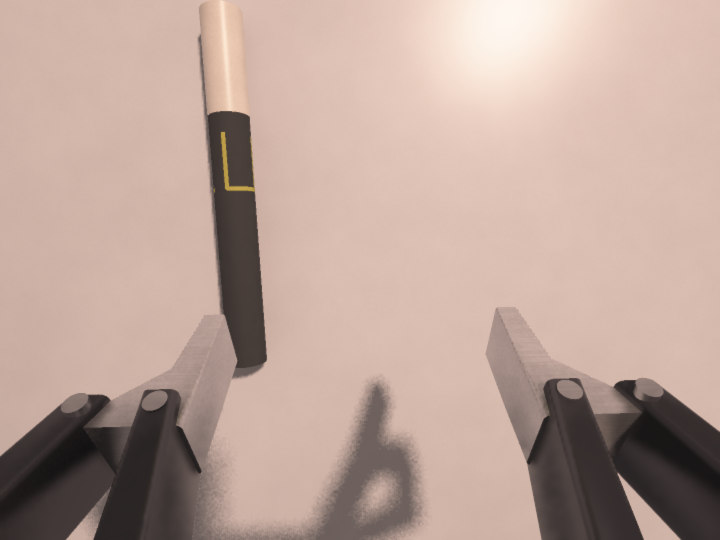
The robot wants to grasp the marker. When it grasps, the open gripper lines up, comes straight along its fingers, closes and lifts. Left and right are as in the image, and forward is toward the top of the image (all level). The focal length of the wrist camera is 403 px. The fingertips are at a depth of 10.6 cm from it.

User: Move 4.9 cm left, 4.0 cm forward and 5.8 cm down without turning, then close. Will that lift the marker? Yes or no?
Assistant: Yes

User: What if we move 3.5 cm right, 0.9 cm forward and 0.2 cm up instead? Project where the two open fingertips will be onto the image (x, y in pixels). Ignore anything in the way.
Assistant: (364, 306) and (628, 299)

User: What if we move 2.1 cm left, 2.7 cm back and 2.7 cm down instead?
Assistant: (195, 396) and (398, 390)

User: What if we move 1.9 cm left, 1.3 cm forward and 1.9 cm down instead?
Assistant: (188, 281) and (409, 276)

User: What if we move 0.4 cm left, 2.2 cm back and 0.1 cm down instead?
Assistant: (218, 418) and (470, 411)
